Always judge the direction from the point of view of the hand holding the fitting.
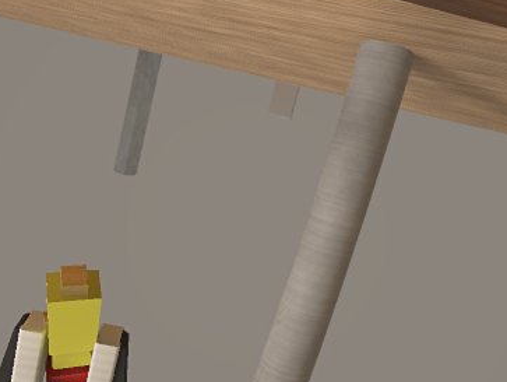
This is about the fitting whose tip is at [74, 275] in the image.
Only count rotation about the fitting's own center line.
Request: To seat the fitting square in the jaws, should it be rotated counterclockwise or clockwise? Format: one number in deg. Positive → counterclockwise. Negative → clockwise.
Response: +19

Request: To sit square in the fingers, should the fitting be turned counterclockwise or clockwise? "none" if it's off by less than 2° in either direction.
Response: counterclockwise
